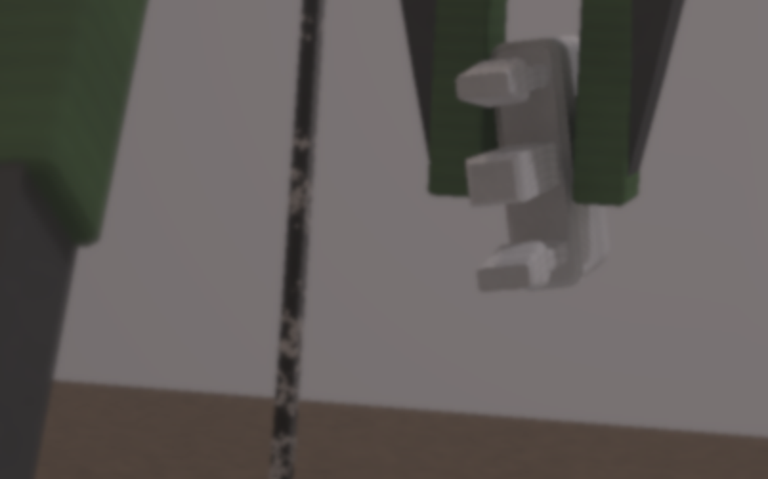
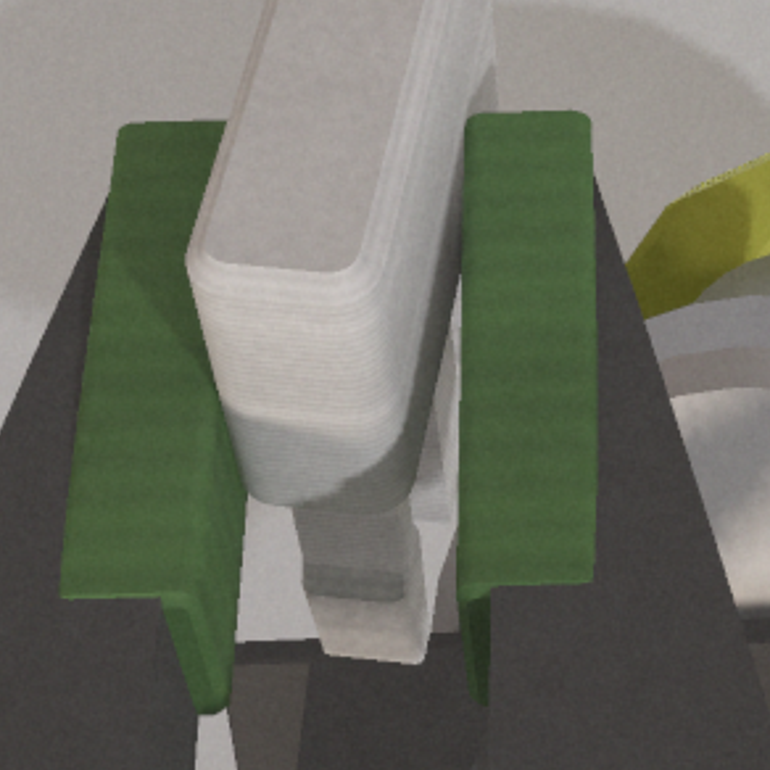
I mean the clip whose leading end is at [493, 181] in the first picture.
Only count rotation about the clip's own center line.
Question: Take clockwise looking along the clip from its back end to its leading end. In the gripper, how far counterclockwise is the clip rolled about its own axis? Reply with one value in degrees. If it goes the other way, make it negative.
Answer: -9.0
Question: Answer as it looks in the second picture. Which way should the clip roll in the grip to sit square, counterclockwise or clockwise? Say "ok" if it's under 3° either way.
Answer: Counterclockwise
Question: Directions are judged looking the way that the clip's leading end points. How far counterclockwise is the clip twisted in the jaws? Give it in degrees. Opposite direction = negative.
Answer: -9.0
